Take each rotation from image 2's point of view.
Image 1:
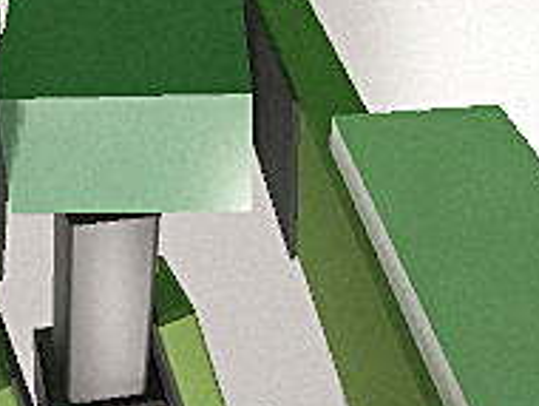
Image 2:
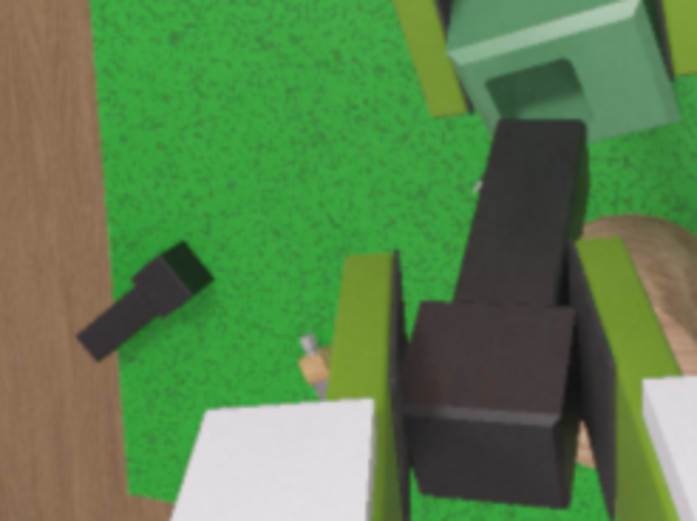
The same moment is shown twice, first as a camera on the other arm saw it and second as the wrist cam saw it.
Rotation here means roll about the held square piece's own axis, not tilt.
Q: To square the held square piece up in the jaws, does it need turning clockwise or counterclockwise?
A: clockwise
